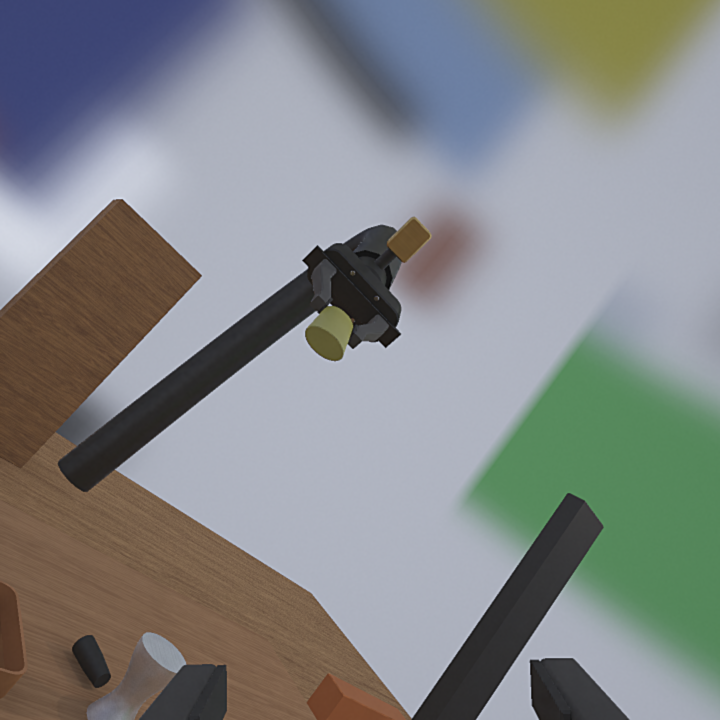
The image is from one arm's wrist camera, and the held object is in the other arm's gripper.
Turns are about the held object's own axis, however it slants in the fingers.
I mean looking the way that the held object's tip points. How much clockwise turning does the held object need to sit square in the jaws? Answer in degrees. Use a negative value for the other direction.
-5.4

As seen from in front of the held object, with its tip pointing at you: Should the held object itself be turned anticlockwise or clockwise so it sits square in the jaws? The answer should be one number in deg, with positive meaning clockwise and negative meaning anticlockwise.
+5.4

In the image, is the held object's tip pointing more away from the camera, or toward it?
toward
